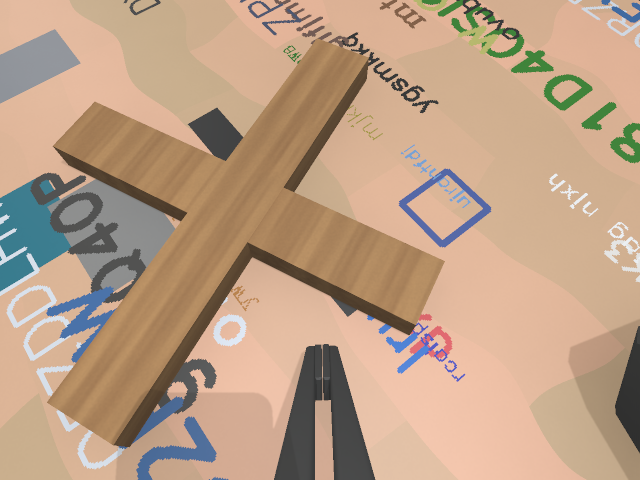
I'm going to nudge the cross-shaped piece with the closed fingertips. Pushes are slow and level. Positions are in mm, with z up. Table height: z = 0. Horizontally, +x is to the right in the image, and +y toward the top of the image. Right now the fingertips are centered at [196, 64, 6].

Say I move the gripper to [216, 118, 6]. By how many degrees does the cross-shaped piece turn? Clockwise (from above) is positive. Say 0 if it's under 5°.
-27

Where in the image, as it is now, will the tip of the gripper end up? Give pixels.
[380, 194]

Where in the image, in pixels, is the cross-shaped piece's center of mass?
[238, 208]
